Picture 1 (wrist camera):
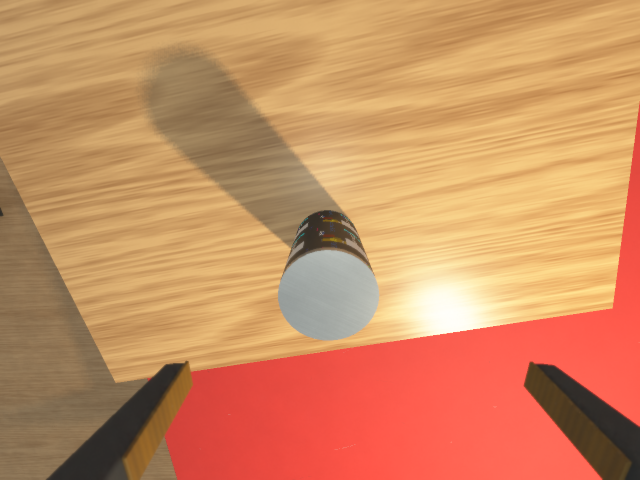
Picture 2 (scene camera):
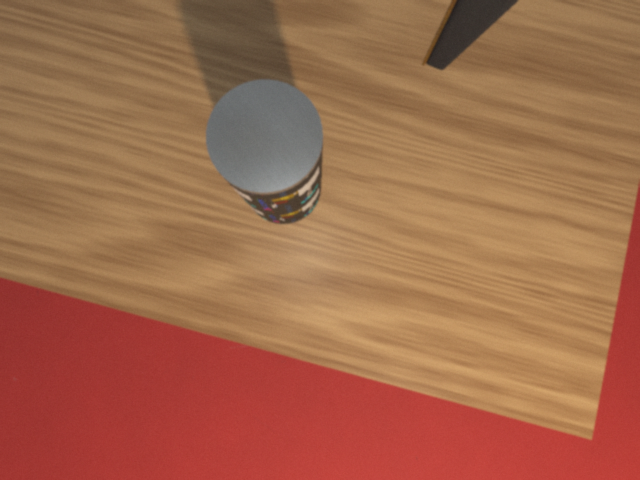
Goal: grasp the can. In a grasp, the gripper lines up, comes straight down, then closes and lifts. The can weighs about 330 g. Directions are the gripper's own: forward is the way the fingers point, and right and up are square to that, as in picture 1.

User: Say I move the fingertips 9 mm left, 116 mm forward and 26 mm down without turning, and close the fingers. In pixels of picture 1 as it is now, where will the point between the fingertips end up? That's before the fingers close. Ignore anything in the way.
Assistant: [327, 284]

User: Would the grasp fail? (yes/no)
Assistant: no

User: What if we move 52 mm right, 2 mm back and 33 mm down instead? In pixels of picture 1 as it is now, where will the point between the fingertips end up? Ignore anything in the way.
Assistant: [502, 453]

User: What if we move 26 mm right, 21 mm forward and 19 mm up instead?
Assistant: [420, 291]

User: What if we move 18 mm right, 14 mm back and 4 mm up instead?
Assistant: [429, 401]

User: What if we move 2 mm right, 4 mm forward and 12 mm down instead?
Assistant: [359, 391]
